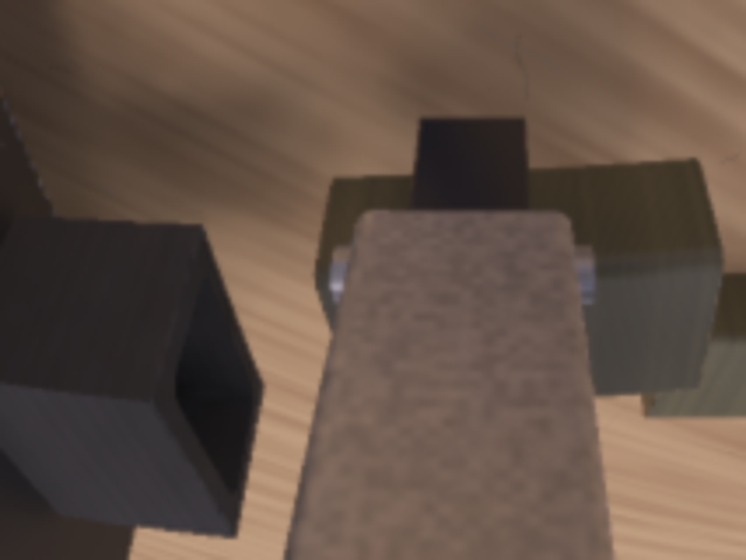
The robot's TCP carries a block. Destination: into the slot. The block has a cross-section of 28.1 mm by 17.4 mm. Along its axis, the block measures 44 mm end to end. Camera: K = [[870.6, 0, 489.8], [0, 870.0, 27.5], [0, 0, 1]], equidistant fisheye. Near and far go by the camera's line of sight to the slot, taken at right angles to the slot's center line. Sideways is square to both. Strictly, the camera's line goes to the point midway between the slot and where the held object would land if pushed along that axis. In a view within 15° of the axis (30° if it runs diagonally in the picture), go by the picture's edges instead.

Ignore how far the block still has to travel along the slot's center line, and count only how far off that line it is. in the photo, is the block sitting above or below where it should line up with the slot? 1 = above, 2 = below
1
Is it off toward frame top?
Yes
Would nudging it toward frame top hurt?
Yes
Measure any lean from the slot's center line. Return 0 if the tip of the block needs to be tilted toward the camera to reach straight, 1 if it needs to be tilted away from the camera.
0
